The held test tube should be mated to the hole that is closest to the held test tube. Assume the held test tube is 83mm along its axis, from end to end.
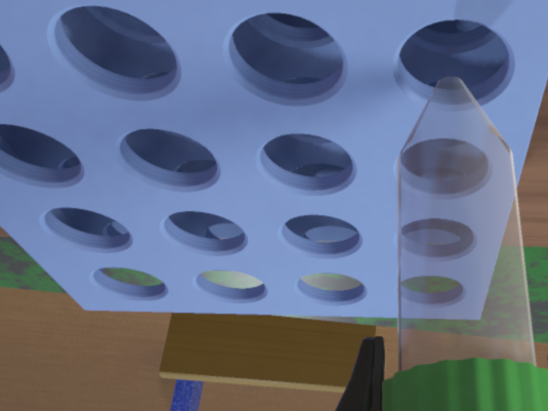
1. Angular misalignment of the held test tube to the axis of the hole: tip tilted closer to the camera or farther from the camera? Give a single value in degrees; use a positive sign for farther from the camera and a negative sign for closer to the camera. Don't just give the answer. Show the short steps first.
If it were straight, the held test tube would be seen about 45° from end-on
It's seen about 47° from end-on
Its back end leans 47 - 45 = 2° farther from the camera, so its tip points closer to the camera
So: -2
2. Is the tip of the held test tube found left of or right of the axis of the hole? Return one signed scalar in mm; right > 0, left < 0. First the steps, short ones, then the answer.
Tip at [450, 85], hole at [453, 69]
Gap along the axis ≈ 5.1 mm
Pushed straight in, it lands at [449, 69]
Its miss has a component of 3.8 px left
Scale that way ≈ 4.33 px/mm
Offset = 3.8 / 4.33 = 0.9 mm
So: -0.9
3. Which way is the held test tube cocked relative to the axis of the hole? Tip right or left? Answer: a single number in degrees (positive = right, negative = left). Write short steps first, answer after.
Tip at [450, 85]
50 mm back along its center line: [461, 282]
If it were straight, that would be at [452, 280]
The difference has a component of 8.8 px right
At about 5.25 px/mm, that's 8.8 / 5.25 = 1.7 mm
Its back end leans asin(1.7 / 50) = 2° that way, so its tip points left
So: -2
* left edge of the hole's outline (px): [398, 70]
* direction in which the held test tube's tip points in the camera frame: [-0.03, -0.88, 0.47]
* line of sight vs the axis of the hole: 44 degrees
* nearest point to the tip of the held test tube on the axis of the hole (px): [453, 85]
